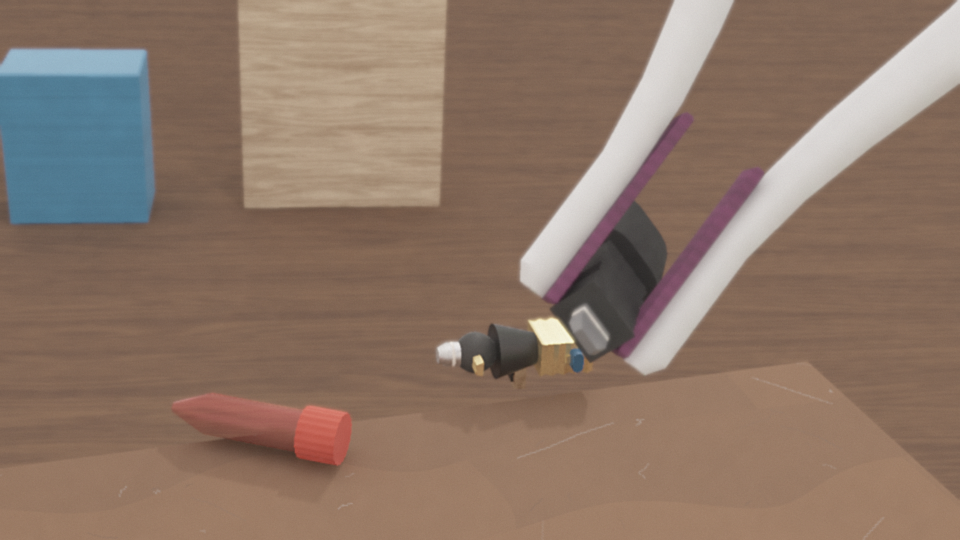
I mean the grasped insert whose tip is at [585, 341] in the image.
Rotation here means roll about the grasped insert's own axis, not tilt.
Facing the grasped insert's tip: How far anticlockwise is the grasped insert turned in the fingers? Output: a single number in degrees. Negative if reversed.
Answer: -17
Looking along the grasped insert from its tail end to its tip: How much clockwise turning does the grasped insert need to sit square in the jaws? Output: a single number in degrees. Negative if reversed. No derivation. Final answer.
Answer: 17
